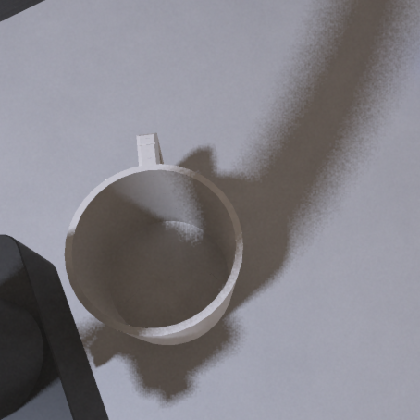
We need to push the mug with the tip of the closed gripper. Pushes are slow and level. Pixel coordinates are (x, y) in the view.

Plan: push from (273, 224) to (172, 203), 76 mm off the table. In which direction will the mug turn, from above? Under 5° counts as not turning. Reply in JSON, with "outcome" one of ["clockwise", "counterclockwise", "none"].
{"outcome": "counterclockwise"}
